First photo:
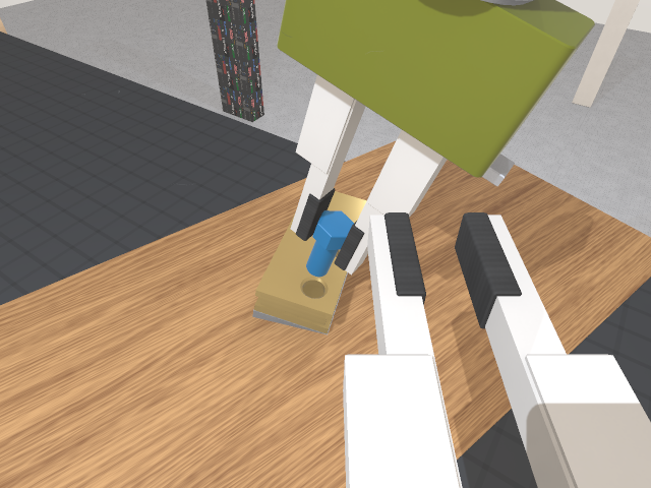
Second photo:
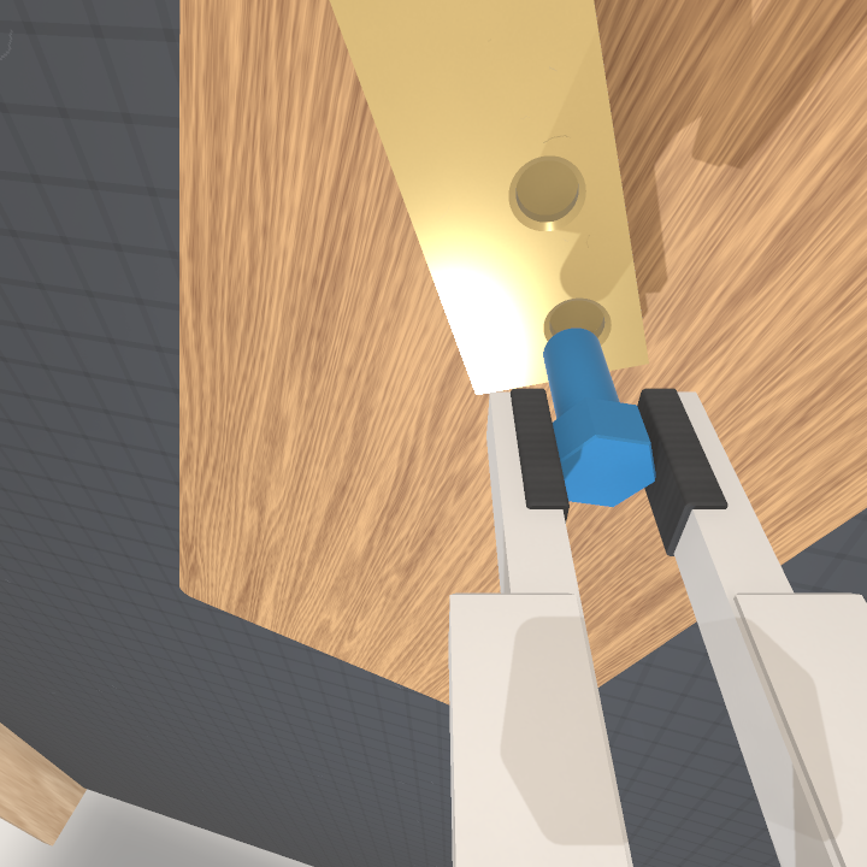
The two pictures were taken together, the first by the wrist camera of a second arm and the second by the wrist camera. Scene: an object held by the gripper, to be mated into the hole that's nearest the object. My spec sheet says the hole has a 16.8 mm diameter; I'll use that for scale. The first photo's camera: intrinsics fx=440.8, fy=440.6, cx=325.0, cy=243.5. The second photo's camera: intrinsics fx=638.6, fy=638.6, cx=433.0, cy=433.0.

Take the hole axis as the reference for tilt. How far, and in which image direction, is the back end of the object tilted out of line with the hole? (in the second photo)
8° to the right
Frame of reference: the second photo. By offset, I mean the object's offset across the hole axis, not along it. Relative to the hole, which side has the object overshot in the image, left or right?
Left
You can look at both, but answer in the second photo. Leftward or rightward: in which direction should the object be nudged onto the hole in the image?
Rightward
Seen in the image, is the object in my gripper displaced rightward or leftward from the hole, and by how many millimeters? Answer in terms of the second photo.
Leftward, 1.9 mm
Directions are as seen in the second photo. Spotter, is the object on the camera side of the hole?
Yes
